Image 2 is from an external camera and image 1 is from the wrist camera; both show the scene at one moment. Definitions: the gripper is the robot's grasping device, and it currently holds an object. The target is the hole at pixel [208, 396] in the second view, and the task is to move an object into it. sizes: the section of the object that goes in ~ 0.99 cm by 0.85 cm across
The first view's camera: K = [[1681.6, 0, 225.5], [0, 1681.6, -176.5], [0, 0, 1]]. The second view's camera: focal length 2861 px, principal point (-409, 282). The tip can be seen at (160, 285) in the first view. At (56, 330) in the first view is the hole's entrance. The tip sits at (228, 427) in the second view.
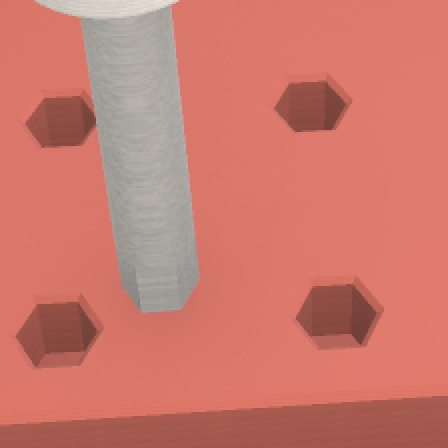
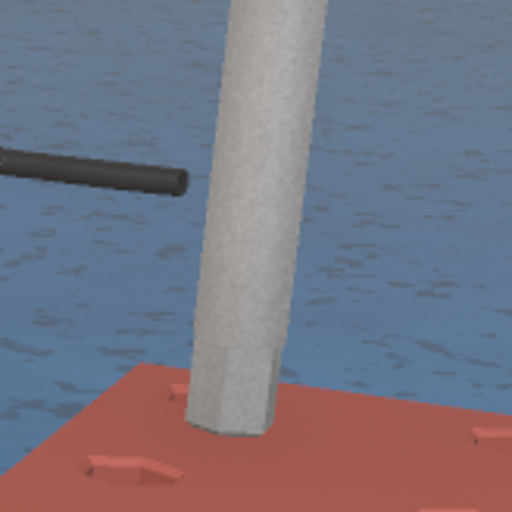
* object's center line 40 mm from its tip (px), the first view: (132, 68)
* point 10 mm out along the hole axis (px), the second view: (216, 311)
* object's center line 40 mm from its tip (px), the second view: (271, 64)
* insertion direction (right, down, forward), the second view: [-0.04, 0.97, 0.22]
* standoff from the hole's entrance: 0.3 mm
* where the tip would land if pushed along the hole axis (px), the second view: (228, 430)
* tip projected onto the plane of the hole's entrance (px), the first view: (161, 286)
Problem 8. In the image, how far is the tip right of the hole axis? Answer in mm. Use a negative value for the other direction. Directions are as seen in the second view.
2.5
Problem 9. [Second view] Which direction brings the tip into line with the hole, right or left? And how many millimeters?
left, 2.5 mm
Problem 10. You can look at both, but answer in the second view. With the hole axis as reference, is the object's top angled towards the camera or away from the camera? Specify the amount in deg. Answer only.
away, 1°
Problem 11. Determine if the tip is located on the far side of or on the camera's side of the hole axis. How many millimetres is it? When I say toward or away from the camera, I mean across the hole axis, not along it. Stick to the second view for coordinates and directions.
camera's side, 13.9 mm
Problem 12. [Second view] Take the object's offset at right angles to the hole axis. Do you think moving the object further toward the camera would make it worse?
Yes
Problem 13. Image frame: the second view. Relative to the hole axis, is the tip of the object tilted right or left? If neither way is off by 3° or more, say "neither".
neither
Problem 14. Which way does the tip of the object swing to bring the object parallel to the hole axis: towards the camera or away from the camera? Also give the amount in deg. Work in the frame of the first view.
away, 1°
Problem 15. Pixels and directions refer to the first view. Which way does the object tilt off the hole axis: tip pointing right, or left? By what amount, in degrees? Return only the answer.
right, 1°
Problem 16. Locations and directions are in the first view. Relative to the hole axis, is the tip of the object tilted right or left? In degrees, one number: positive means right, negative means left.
1
